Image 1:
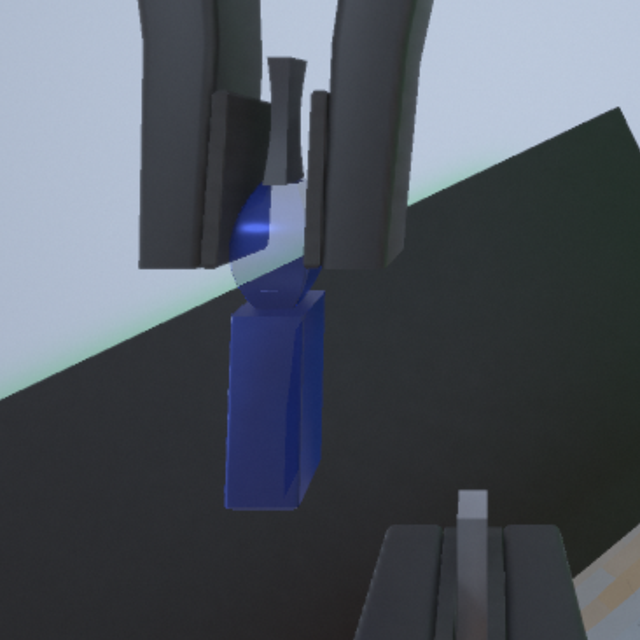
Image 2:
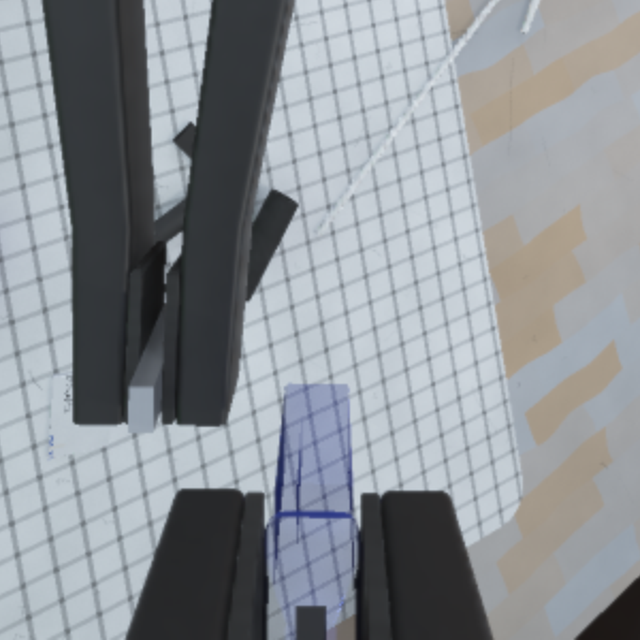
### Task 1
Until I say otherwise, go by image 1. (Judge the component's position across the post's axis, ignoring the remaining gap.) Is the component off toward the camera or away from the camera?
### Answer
away from the camera
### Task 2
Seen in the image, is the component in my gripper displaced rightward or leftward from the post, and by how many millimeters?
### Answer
Leftward, 23.6 mm
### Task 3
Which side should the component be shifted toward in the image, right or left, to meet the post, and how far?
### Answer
Right, 23.6 mm
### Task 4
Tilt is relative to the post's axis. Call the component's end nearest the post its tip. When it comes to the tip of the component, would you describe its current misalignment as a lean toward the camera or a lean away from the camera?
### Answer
Away
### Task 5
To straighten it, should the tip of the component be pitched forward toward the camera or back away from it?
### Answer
The tip should be pitched forward toward the camera.
